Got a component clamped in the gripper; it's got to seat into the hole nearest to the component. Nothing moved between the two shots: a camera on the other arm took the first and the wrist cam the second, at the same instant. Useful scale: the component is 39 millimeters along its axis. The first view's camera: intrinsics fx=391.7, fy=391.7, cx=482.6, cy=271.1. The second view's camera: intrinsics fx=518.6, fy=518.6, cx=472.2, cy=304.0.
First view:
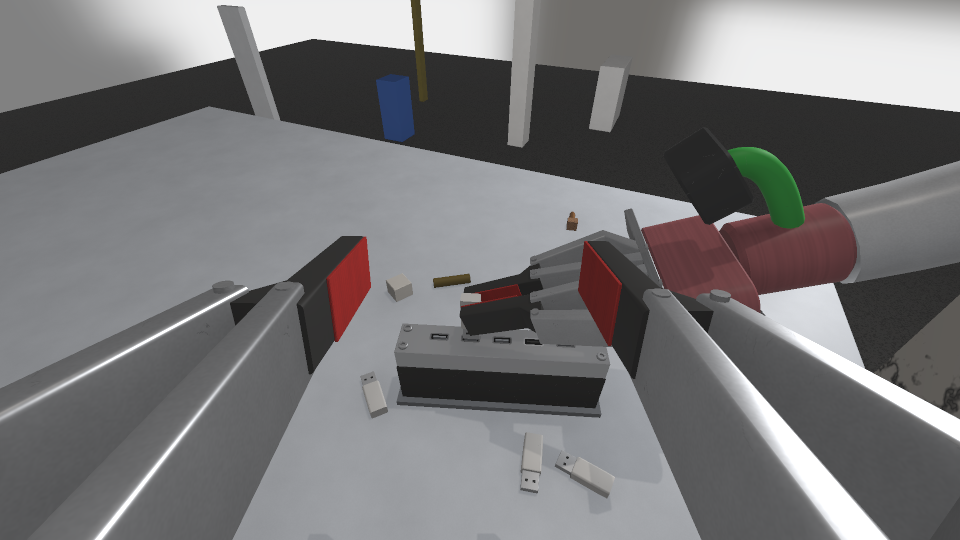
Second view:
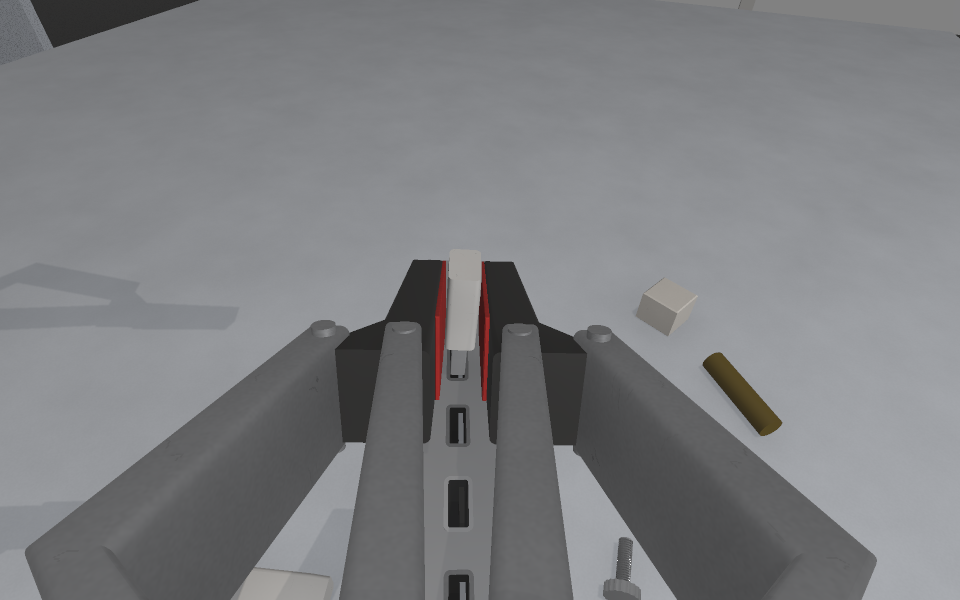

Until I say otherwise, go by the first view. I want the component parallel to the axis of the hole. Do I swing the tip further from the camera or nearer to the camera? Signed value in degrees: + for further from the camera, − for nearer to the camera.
2.6
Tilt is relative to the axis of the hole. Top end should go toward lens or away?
toward
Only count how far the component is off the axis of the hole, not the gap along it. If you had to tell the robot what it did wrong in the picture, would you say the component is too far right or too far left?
I'd say it's too far right.
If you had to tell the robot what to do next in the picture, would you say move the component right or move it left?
I'd say move it left.
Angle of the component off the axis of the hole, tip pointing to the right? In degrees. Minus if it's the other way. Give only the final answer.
0.4
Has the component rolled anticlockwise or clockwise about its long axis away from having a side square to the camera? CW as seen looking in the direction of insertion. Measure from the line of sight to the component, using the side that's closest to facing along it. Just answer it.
Clockwise
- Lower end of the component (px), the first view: (471, 336)
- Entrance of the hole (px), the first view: (470, 338)
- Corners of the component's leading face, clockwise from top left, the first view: (463, 334), (479, 335), (479, 339), (463, 338)
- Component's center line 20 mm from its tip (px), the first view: (471, 317)
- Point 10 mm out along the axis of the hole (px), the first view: (470, 329)
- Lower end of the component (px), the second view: (457, 361)
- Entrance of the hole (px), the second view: (457, 363)
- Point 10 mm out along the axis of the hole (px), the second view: (457, 341)
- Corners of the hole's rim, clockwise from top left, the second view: (450, 349), (464, 349), (465, 378), (450, 378)
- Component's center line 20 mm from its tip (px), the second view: (461, 315)
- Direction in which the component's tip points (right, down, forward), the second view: [-0.07, 0.74, 0.67]
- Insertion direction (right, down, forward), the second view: [-0.03, 0.73, 0.68]
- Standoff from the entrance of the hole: 0.2 cm
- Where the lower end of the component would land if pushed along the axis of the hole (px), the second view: (457, 364)
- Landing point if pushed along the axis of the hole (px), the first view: (471, 338)
